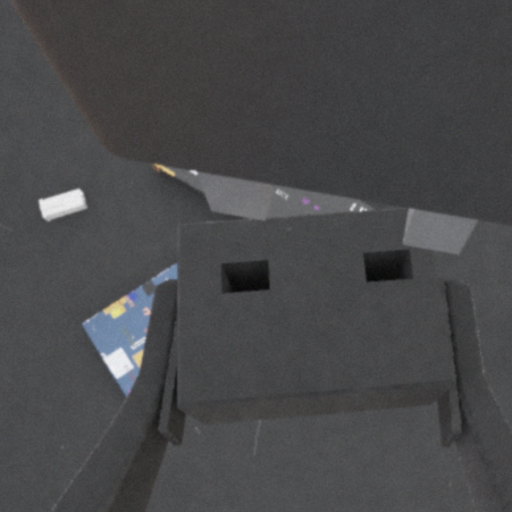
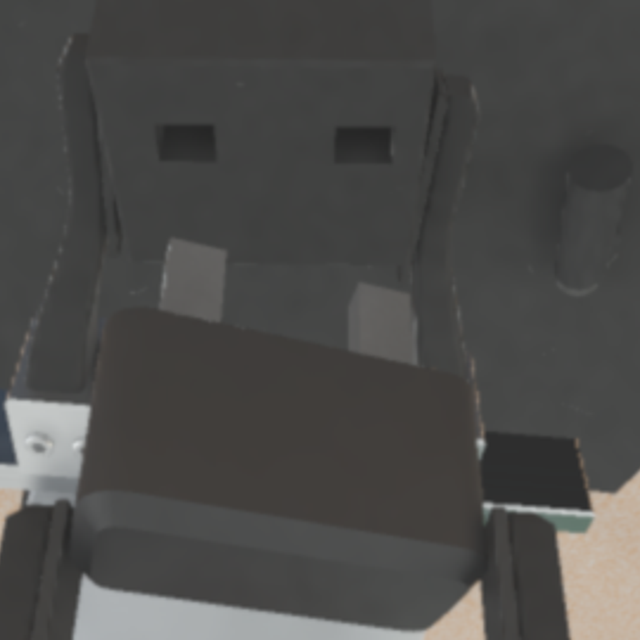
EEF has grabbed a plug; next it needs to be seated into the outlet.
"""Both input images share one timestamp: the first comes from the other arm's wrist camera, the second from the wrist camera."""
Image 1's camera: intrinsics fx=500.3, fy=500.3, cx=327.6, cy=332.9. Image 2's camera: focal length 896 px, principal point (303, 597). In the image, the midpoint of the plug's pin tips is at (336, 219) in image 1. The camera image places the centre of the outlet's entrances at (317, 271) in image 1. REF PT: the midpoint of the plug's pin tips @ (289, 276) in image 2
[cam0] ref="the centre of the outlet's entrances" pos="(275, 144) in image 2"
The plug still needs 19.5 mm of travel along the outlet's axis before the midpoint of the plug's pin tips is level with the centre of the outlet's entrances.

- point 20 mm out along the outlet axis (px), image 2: (269, 260)
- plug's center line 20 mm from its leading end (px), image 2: (284, 413)
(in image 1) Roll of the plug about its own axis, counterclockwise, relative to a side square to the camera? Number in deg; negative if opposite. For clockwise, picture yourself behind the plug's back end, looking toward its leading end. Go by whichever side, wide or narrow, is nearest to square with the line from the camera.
-7.8
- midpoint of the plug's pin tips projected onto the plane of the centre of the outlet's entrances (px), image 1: (333, 286)
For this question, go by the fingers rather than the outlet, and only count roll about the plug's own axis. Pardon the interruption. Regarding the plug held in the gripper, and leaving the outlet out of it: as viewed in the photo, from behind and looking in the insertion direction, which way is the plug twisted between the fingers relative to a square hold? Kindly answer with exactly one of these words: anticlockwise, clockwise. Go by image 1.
clockwise
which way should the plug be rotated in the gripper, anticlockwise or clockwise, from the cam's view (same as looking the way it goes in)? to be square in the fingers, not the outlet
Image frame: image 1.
anticlockwise
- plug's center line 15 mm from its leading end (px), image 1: (341, 128)
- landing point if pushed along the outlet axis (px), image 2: (293, 164)
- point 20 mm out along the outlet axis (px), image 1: (315, 197)
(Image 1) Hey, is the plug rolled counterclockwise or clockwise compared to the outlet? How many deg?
clockwise, 15.9°
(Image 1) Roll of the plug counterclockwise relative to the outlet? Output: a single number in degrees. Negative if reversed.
-15.9
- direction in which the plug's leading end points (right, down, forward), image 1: [-0.01, 0.31, 0.95]
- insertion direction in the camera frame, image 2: [0.02, -0.89, 0.46]
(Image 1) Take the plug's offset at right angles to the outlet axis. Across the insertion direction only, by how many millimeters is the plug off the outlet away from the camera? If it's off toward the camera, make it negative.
-2.6 mm
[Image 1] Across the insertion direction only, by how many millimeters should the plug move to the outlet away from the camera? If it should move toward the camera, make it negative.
+2.6 mm
